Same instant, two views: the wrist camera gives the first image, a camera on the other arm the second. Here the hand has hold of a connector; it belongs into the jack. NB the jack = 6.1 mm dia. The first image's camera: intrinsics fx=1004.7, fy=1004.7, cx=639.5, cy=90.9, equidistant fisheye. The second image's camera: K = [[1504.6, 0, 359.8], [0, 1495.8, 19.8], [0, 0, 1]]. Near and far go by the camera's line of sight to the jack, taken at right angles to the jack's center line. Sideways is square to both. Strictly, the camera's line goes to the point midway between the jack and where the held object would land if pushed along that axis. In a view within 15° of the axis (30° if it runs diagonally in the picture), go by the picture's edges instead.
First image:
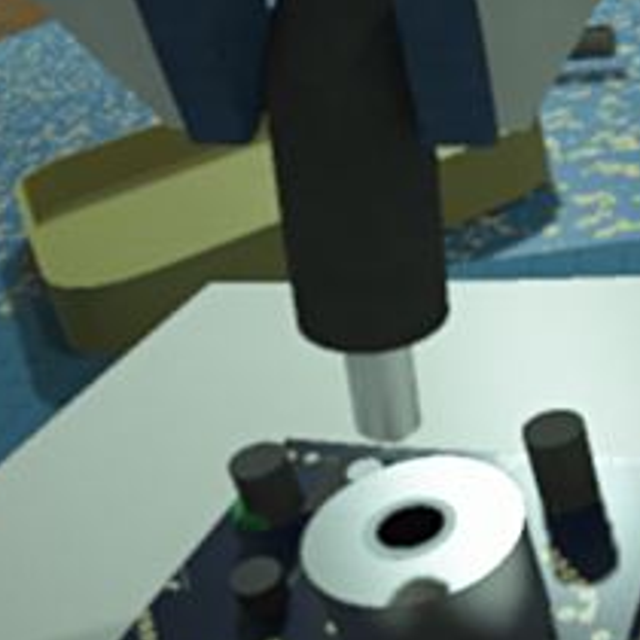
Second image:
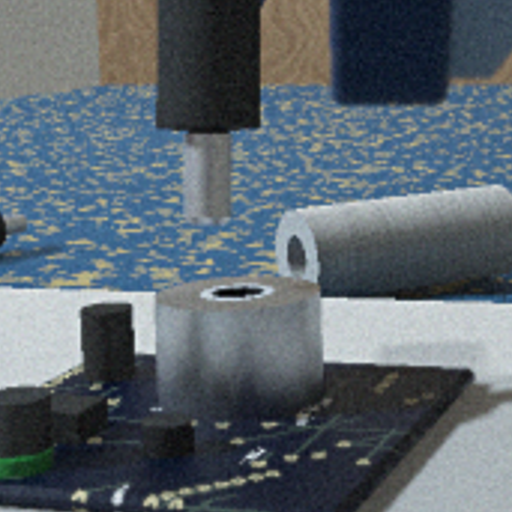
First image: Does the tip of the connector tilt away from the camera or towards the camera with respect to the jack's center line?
Away
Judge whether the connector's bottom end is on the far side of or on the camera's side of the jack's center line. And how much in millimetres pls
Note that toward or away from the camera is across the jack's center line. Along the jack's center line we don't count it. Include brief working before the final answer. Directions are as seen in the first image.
The first image: tip at (389,429), jack at (410,526)
The second image: tip at (208,224), jack at (237,292)
Let g be the gap along the axis, d the offset away from the first image's camera, and s the offset to the right in the first image
s ≈ 1.0 mm
In the first image it looks 8.0 mm out along the axis: 0.8 g + 0.61 d = 8.0
In the second image it looks -3.0 mm across the axis (right is positive): -0.98 d - 0.21 s = -3.0
Solving: g = 7.8 mm, d = 2.8 mm
Final answer: Far side, 2.8 mm
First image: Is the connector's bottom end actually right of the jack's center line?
Yes
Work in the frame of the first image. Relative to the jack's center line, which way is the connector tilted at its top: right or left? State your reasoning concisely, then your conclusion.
Tip at (389,429)
30 mm back along its center line: (347,72)
If it were straight, that would be at (286,76)
The difference has a component of 59.0 px right
At about 14.1 px/mm, that's 59.0 / 14.1 = 4.2 mm
Its top leans asin(4.2 / 30) = 8° that way, so its tip points left
Final answer: Right
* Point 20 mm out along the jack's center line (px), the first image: (339,320)
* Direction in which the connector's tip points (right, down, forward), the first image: [0.00, 0.95, 0.30]
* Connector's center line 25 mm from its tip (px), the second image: (209,7)
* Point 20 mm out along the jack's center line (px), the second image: (230,118)
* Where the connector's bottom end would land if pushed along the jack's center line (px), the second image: (211,293)
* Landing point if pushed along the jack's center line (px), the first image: (415,504)
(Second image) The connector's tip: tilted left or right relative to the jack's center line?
Left
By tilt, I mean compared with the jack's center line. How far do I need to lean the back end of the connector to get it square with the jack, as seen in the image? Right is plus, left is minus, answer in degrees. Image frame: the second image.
-3°
